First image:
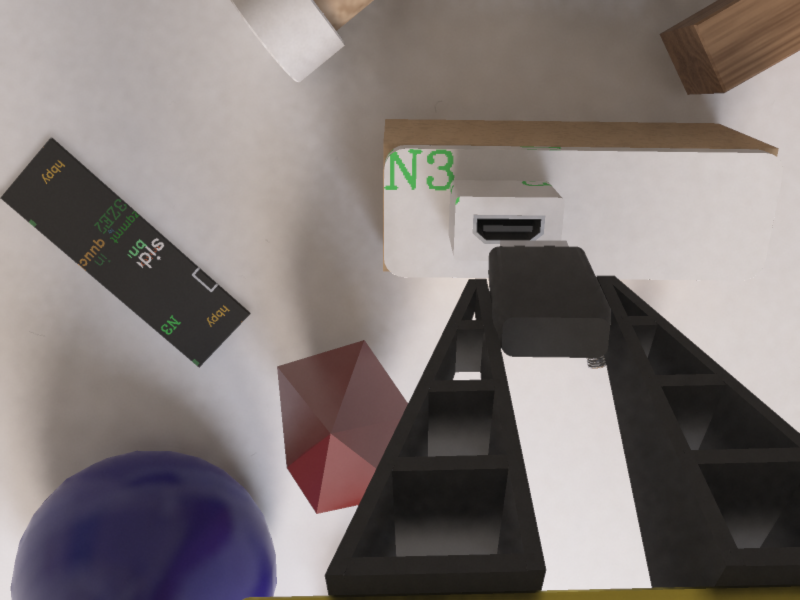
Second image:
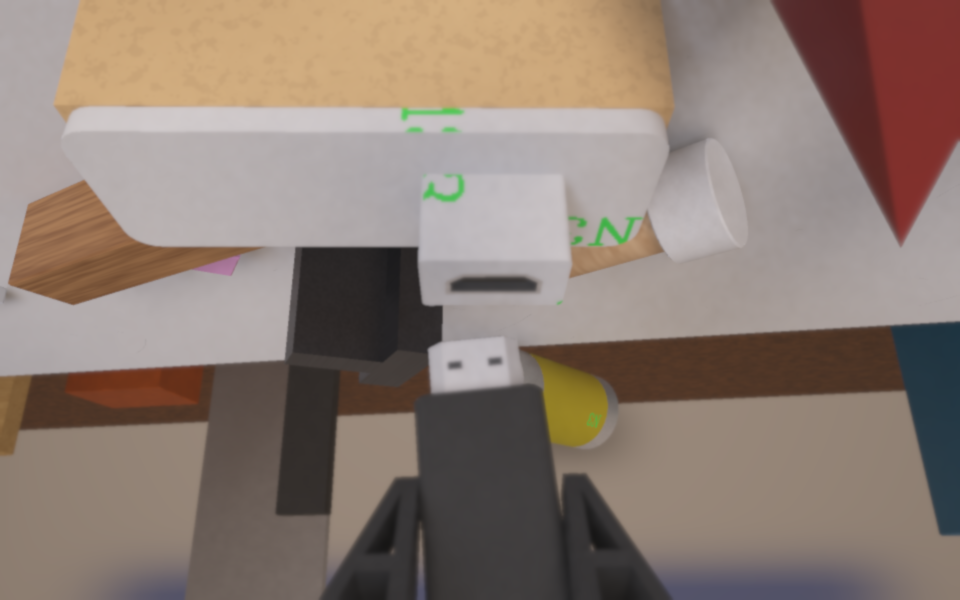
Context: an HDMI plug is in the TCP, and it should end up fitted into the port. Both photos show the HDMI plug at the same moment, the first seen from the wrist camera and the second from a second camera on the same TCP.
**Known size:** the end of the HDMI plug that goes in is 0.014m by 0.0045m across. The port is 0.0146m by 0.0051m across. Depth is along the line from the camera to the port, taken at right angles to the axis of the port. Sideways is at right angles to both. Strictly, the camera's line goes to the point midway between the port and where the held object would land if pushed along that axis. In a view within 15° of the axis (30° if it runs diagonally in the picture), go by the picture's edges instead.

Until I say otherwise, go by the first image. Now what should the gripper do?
Tilt the HDMI plug's back end 5° right, pivoting on its tip. Twist it 2° clockwise, as seen from its back end. Move the HDMI plug 2.5 mm left and 2.9 mm toward the camera. Then push it straight in.
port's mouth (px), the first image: [508, 229]
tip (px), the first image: [532, 250]
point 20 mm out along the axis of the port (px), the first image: [522, 257]
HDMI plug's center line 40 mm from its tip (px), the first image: [552, 326]
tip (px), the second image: [472, 344]
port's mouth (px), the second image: [493, 284]
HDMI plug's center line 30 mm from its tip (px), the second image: [493, 541]
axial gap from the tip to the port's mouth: 11.6 mm
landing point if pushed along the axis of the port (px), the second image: [472, 280]
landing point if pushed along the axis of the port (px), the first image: [523, 234]
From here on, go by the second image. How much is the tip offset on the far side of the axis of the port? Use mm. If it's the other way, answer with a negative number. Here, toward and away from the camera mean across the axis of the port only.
-1.3
